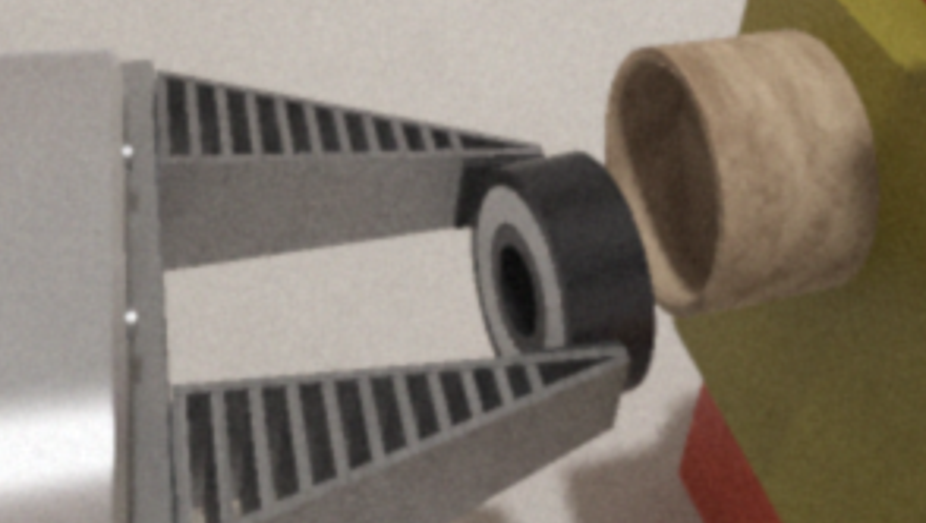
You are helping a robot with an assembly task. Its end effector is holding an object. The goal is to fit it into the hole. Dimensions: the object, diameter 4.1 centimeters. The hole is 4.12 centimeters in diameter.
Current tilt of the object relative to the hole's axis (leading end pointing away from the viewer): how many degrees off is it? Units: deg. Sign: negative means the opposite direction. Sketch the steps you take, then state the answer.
Leading end at (596,269)
10 mm back along its center line: (544,283)
If it were straight, that would be at (542,279)
The difference has a component of 0.9 px toward the viewer
At about 2.01 px/mm, that's 0.9 / 2.01 = 0.4 mm
Its tail end leans asin(0.4 / 10) = 2° that way, so its leading end points away from the viewer
=> 2
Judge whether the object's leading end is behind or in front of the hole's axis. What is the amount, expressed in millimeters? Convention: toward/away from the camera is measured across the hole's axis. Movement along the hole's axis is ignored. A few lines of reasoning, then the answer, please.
Leading end at (596,269), hole at (658,179)
Gap along the axis ≈ 12.5 mm
Pushed straight in, it lands at (660,256)
Its miss has a component of 11.8 px away from the viewer
Scale that way ≈ 2.38 px/mm
Offset = 11.8 / 2.38 = 5.0 mm
=> 5.0 mm behind
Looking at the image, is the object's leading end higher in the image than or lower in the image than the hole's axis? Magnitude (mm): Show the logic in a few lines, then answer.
Leading end at (596,269), hole at (658,179)
Gap along the axis ≈ 12.5 mm
Pushed straight in, it lands at (660,256)
Its miss has a component of 75.8 px toward the bottom of the picture
Scale that way ≈ 5.88 px/mm
Offset = 75.8 / 5.88 = 12.9 mm
=> 12.9 mm lower
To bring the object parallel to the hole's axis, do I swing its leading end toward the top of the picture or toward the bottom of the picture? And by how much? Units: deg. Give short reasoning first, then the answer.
Leading end at (596,269)
10 mm back along its center line: (544,283)
If it were straight, that would be at (542,279)
The difference has a component of 4.2 px toward the bottom of the picture
At about 6.18 px/mm, that's 4.2 / 6.18 = 0.7 mm
Its tail end leans asin(0.7 / 10) = 4° that way, so its leading end points toward the top of the picture
=> 4° down
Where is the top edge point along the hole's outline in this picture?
(638,64)
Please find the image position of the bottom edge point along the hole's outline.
(680,301)
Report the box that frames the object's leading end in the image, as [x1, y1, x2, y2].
[544, 150, 656, 392]
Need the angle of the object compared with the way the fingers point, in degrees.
9
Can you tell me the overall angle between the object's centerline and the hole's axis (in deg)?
5
